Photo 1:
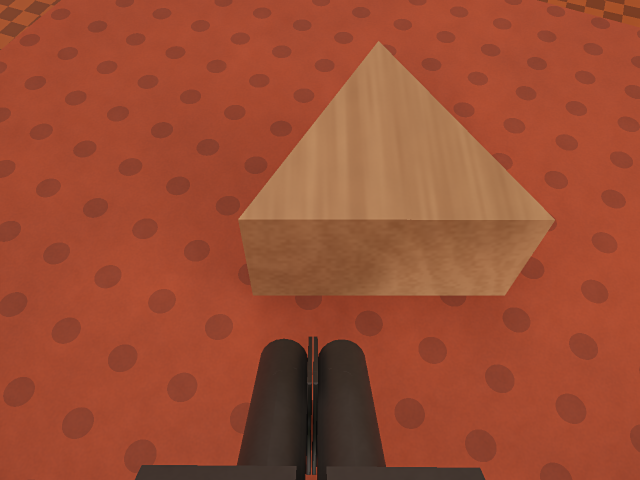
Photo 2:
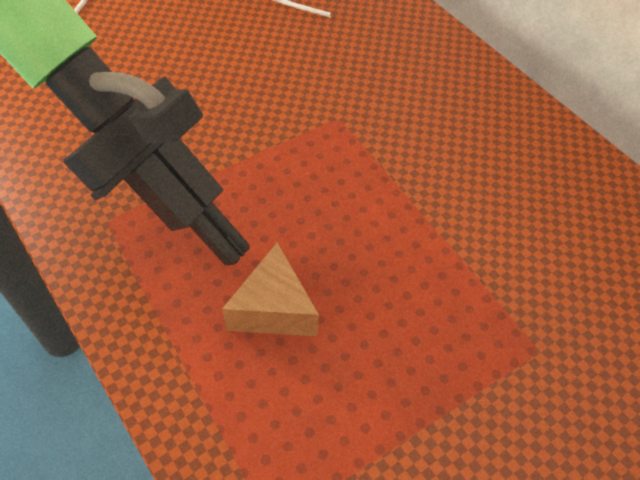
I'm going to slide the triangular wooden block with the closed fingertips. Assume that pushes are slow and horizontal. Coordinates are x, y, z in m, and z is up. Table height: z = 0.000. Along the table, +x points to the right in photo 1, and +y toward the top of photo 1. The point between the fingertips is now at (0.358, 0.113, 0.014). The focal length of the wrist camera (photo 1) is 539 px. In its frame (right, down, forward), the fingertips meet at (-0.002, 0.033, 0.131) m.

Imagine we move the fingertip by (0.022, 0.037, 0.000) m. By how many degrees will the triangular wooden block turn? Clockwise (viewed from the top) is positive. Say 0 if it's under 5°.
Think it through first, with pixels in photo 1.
The push goes from (312, 376) to (390, 248).
In photo 1, it goes mostly up.
The center of mass is at (381, 196). Projected to the push's height, it's at (379, 206).
The push's line passes right of the center of mass.
Pushing up, right of the center of mass, turns it counterclockwise.
Answer: -8

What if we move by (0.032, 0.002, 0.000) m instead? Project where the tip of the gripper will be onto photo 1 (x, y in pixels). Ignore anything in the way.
(444, 370)

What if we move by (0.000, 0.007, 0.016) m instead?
(313, 321)
